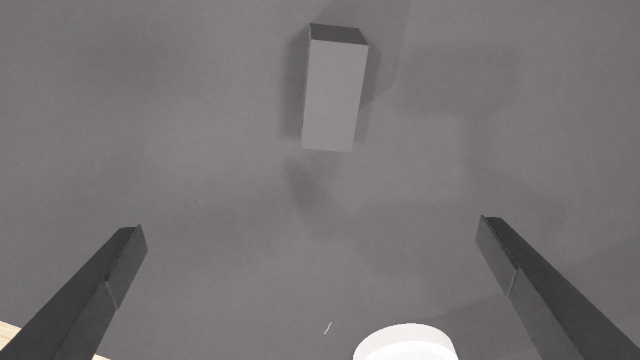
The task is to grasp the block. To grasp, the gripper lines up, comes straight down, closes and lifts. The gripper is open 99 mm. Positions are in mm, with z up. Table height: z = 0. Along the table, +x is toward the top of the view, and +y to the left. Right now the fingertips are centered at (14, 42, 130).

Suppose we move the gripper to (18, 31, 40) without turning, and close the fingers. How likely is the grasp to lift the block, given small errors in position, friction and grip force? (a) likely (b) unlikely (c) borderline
c

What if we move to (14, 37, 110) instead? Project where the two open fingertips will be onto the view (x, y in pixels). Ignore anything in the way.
(178, 199) and (469, 191)

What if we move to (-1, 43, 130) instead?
(151, 275) and (464, 266)
